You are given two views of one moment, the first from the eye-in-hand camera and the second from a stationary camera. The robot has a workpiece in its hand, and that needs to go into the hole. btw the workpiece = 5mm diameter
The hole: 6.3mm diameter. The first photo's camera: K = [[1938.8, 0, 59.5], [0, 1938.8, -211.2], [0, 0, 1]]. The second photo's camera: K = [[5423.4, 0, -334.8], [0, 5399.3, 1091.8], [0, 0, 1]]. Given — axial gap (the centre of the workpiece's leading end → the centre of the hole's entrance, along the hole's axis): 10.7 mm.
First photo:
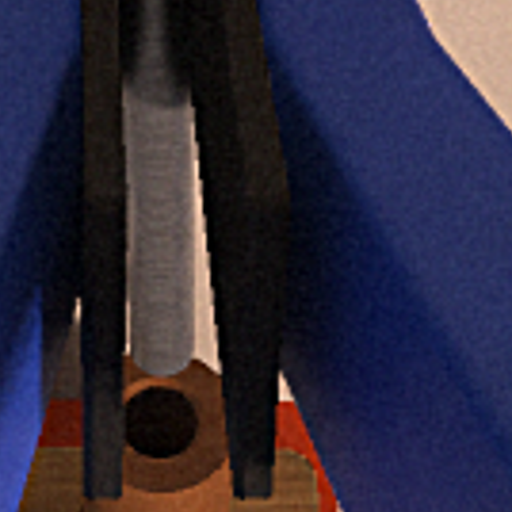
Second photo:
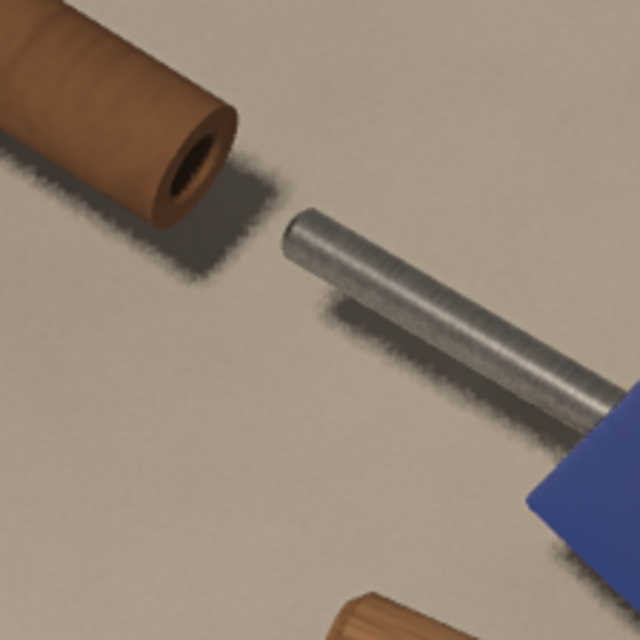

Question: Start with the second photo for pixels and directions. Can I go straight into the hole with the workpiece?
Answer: Yes. It's lined up and straight, so guide it straight in.
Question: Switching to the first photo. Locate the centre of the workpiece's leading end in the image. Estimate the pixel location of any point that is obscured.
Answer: [162, 350]
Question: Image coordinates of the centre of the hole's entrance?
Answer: [159, 418]
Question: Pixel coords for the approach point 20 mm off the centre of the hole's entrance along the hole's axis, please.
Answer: [164, 285]
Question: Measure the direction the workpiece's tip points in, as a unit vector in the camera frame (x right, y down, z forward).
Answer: [0.05, 0.71, 0.70]
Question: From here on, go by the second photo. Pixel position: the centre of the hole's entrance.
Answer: [195, 167]
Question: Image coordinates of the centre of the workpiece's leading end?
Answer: [292, 228]
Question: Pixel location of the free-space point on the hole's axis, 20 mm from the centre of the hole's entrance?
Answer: [378, 282]
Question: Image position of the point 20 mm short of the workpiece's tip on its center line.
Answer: [483, 340]
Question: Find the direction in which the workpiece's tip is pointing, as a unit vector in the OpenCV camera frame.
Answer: [-0.79, -0.53, 0.31]
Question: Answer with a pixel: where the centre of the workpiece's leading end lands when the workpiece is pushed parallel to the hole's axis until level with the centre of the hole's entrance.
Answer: [195, 167]
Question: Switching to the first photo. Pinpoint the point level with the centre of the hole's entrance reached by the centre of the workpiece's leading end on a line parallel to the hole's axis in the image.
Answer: [159, 419]
